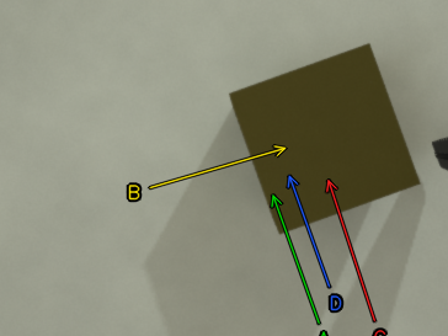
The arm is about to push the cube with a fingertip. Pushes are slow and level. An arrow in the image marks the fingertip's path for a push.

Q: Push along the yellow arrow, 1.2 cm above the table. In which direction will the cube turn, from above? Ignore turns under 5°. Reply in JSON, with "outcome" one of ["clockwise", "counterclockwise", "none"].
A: {"outcome": "none"}
